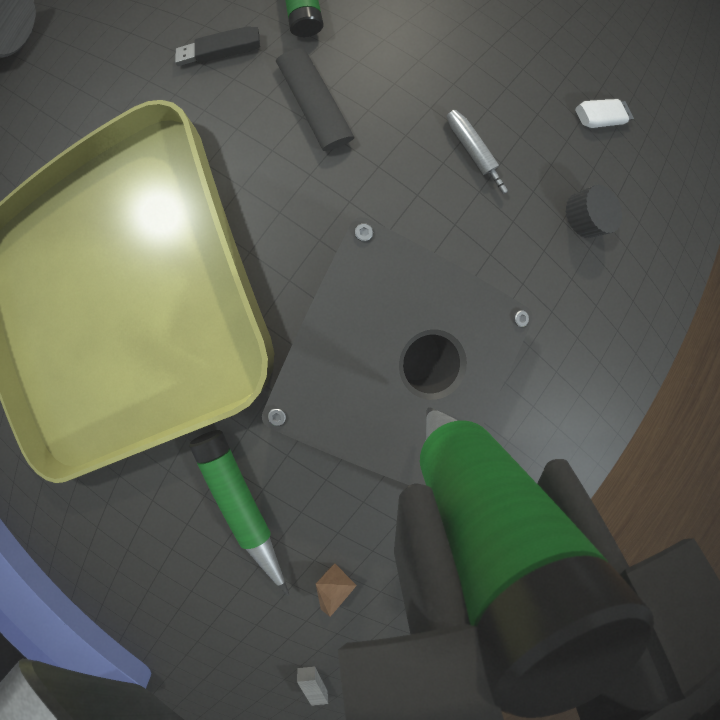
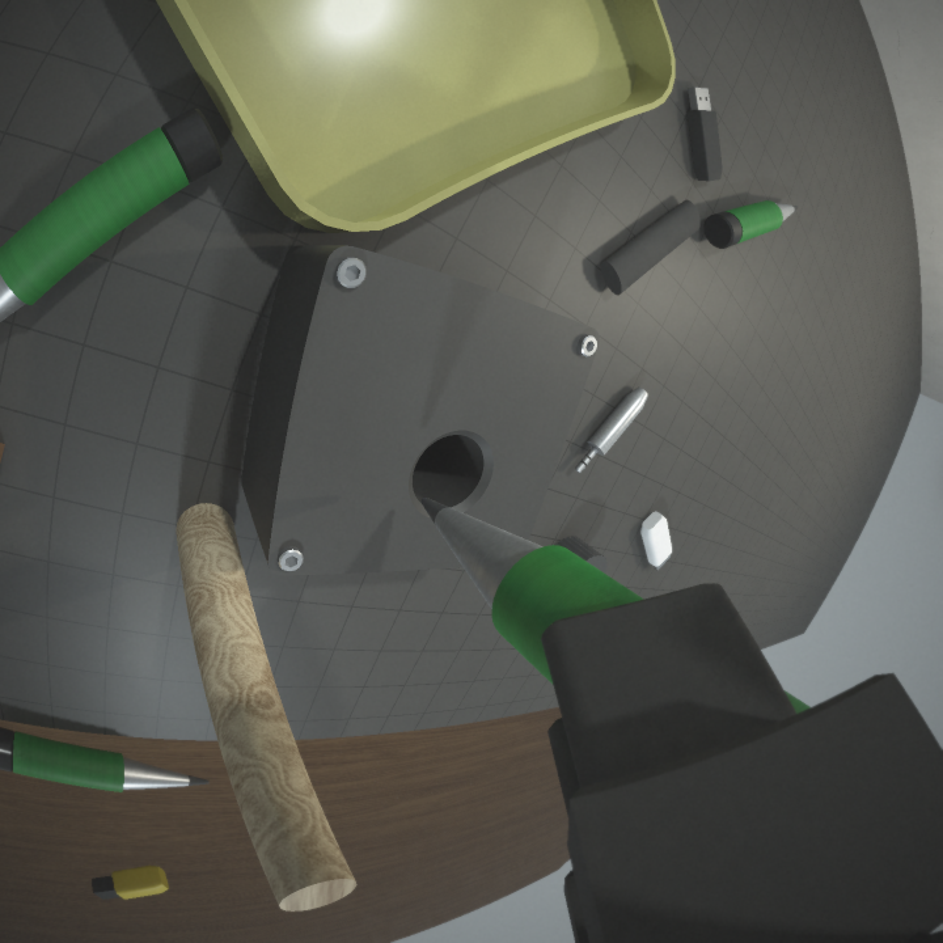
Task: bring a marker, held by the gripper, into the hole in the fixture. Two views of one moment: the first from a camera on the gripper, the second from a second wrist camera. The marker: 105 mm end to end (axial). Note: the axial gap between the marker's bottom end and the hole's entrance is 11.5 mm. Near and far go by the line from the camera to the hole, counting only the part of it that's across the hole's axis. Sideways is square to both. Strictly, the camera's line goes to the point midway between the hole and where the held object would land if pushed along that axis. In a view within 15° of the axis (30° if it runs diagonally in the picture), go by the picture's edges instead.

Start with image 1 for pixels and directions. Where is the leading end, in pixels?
(429, 409)
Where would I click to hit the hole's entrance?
(433, 365)
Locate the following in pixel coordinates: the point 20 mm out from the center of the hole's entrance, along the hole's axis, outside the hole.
(451, 373)
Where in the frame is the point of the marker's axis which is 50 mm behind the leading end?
(464, 468)
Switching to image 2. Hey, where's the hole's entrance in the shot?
(452, 476)
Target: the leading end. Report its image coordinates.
(424, 501)
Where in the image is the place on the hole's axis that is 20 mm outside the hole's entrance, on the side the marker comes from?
(494, 511)
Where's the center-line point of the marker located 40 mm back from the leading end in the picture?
(524, 583)
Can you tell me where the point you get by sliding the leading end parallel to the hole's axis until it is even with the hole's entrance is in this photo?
(404, 480)
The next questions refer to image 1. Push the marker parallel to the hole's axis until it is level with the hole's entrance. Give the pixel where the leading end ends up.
(421, 401)
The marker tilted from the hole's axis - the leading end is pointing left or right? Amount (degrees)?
right, 6 degrees
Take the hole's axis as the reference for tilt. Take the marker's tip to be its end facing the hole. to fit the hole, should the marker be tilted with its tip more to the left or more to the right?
left
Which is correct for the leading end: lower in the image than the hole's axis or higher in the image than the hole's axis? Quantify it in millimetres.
lower, 14 mm
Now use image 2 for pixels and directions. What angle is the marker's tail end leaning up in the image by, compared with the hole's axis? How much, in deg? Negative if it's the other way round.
3
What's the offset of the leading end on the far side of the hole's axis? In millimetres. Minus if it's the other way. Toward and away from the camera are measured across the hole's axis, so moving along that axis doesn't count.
-11
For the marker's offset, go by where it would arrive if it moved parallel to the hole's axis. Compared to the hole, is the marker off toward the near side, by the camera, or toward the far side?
Toward the near side, 11 mm.
